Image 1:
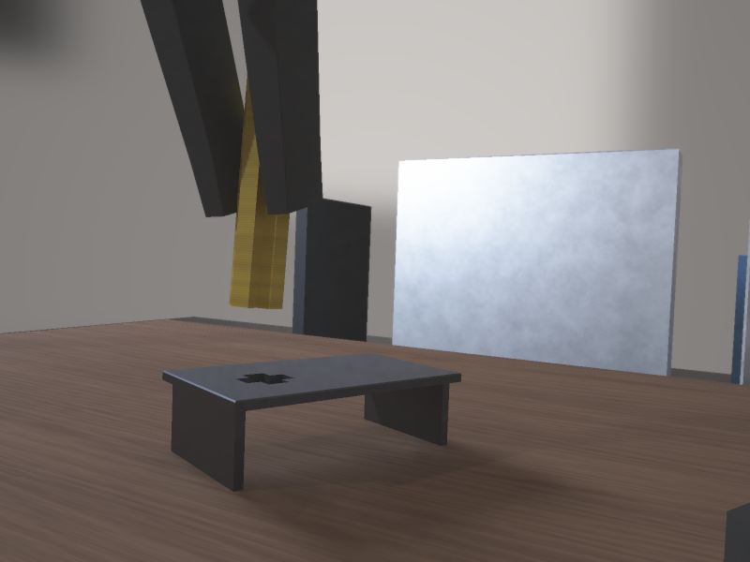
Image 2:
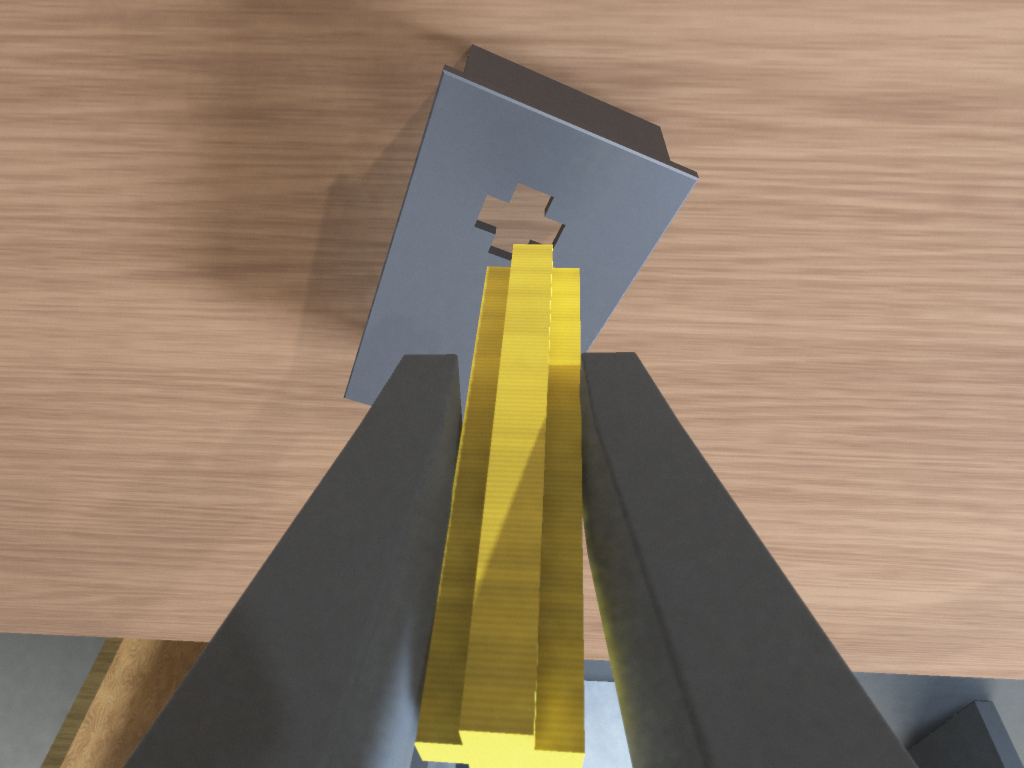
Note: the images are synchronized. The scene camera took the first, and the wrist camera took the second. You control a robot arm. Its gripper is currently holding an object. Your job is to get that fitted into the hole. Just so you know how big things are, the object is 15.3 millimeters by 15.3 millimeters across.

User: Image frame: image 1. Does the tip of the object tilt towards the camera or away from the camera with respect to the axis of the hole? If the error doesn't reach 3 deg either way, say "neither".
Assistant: neither

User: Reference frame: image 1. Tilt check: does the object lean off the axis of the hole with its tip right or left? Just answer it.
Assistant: Left

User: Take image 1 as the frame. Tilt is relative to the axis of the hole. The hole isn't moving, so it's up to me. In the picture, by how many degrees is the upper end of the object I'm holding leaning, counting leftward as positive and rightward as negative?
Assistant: -3°

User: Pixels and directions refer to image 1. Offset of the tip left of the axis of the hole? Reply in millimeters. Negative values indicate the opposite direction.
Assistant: 4

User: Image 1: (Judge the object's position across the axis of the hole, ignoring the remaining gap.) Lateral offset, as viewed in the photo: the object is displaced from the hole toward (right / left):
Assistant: Left

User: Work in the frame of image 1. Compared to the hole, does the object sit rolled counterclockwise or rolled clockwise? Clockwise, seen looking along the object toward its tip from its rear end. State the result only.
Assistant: Counterclockwise

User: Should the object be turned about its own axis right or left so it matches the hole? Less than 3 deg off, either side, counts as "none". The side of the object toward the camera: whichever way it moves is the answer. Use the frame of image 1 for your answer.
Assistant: Left

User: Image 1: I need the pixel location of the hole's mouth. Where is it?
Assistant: (265, 378)

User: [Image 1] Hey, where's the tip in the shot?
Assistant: (255, 306)

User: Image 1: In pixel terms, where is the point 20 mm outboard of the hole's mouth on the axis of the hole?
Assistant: (267, 313)

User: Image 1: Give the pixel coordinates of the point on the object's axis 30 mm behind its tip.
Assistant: (263, 208)

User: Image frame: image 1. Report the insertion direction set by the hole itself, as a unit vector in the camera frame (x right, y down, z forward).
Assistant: [-0.04, 1.00, 0.04]

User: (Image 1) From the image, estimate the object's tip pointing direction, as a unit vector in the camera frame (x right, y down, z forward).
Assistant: [-0.08, 1.00, 0.01]

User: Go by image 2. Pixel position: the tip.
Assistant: (533, 282)

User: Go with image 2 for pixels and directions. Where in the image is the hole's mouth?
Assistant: (519, 225)

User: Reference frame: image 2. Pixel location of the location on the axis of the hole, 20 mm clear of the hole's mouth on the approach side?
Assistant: (515, 285)

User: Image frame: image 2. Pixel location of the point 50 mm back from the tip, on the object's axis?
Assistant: (514, 551)

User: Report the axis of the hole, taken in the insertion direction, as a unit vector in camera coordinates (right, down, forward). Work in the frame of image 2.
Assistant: [0.04, -0.69, 0.72]

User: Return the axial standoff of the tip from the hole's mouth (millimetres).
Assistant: 22 mm

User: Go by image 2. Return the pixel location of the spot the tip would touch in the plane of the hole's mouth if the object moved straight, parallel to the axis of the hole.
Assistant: (535, 217)

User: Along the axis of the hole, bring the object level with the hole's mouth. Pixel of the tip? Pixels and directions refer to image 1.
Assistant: (253, 378)

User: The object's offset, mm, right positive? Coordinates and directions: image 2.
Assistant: 3 mm

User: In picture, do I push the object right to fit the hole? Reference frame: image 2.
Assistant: No

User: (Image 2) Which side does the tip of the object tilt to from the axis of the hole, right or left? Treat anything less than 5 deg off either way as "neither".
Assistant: neither
